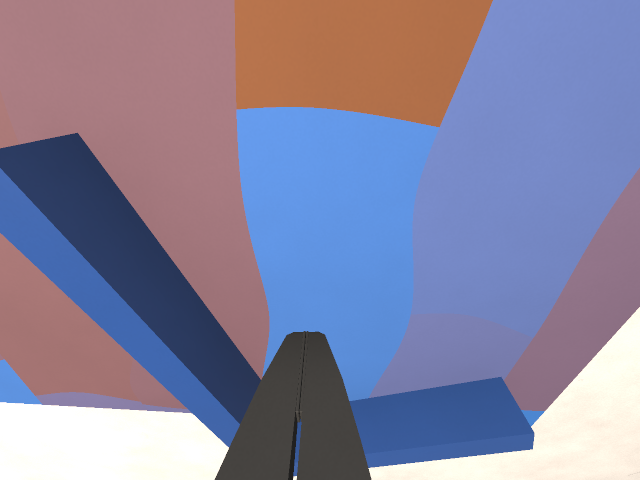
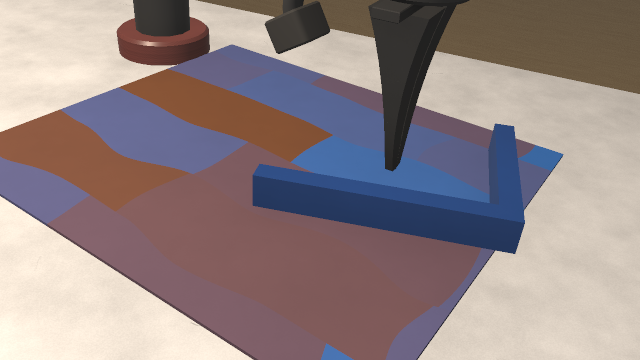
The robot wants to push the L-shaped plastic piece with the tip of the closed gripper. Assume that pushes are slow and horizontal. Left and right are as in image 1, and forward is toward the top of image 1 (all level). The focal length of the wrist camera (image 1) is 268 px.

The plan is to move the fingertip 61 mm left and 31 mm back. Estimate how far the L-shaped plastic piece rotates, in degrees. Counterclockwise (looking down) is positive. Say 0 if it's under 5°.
18

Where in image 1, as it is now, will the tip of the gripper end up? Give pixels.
(163, 383)

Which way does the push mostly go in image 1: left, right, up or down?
left

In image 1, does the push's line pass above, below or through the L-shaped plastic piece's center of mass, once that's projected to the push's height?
Above it
